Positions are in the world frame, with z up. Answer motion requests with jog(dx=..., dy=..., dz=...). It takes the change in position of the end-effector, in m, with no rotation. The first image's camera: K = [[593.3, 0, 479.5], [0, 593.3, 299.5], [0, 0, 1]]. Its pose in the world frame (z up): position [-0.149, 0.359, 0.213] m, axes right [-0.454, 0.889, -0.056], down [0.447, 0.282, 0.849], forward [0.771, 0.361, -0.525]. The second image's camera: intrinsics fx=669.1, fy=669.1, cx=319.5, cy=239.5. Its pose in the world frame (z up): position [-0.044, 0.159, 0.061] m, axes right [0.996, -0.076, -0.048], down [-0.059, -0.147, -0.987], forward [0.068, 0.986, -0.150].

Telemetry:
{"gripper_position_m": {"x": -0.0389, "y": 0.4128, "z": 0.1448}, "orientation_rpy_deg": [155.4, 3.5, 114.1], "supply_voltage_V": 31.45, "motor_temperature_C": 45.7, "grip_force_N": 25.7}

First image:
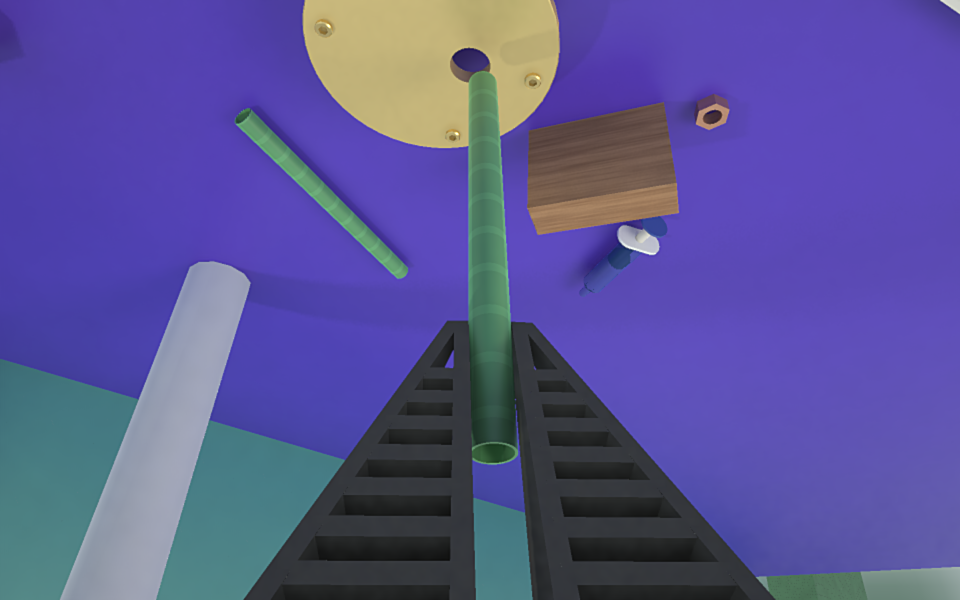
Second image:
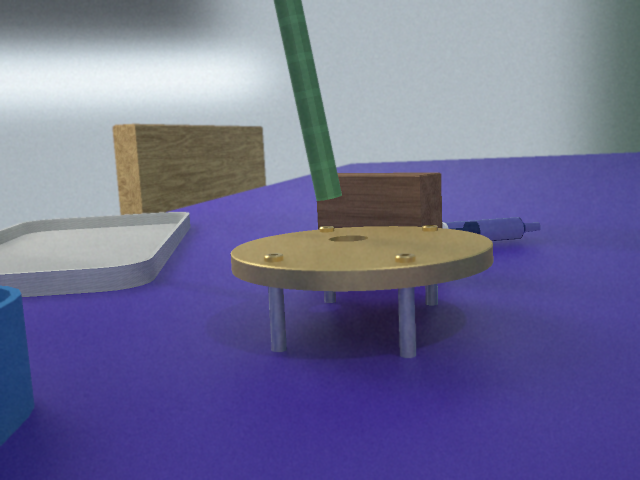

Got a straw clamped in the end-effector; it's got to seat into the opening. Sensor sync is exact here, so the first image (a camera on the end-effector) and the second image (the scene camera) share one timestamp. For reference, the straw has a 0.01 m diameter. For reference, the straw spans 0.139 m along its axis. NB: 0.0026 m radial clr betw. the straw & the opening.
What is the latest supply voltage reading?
31.45 V
